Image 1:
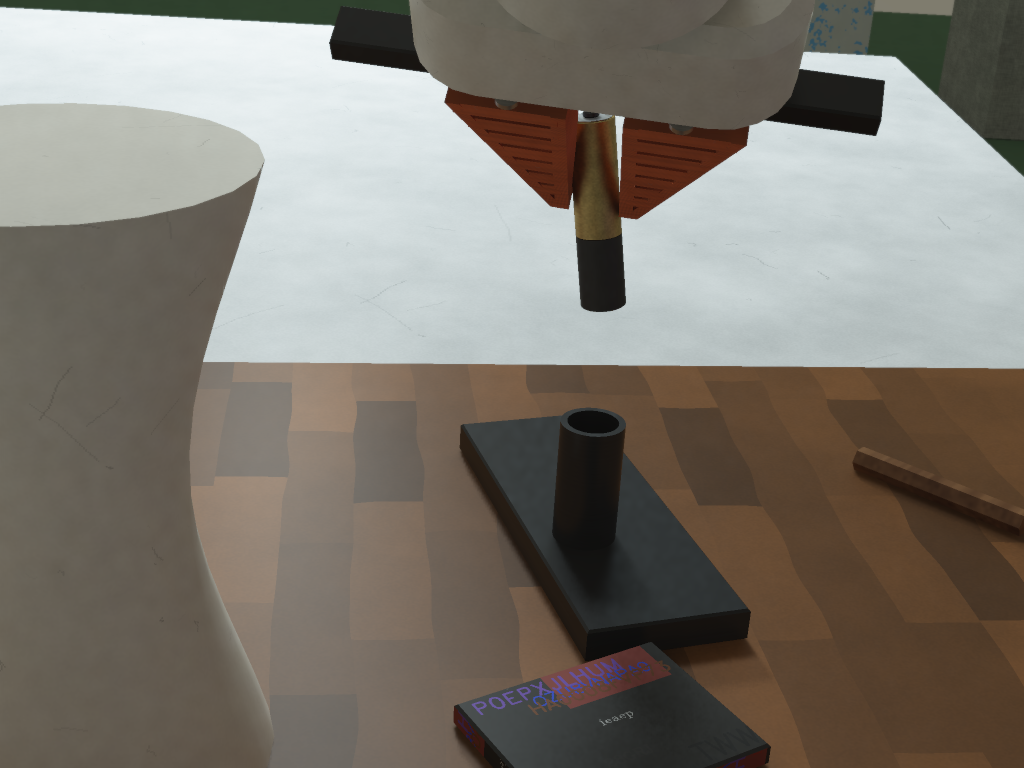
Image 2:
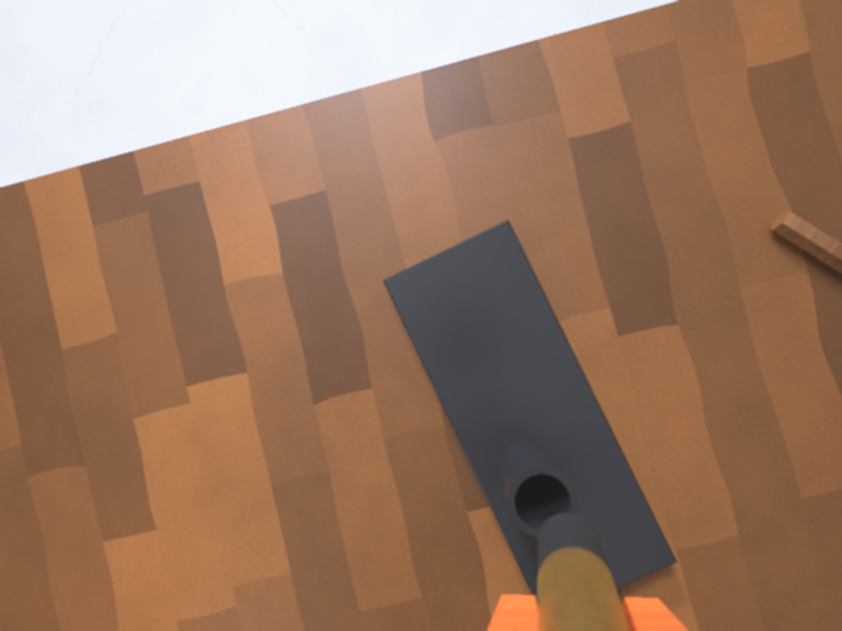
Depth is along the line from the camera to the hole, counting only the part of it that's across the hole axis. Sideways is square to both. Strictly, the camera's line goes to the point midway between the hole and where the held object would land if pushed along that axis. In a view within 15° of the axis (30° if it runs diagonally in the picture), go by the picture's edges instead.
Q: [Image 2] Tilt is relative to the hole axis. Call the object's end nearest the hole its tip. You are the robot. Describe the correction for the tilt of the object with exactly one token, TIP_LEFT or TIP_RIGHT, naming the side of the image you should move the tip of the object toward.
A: TIP_LEFT
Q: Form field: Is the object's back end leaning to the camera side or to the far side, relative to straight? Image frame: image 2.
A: The back end leans 5° to the camera side.
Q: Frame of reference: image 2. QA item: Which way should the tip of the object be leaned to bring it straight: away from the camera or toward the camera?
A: The tip should be leaned 5° toward the camera.
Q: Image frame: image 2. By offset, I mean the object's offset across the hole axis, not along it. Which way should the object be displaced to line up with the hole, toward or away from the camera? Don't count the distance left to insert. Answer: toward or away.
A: away
